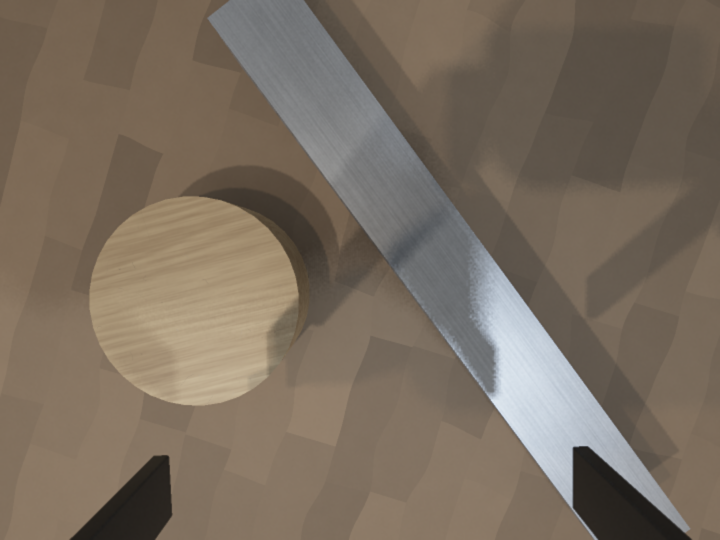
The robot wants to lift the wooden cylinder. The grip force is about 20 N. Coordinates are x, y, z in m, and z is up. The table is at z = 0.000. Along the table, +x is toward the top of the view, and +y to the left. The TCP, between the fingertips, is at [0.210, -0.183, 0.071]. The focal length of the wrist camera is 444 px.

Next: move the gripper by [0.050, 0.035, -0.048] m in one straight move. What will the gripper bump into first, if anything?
The steel bar

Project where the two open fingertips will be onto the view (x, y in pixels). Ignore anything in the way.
[128, 258] and [401, 251]

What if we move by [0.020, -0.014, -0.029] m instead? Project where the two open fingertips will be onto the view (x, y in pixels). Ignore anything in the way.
[263, 362] and [574, 355]

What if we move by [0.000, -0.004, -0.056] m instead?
[252, 399] and [509, 393]

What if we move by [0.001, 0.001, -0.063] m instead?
[242, 391] and [487, 385]
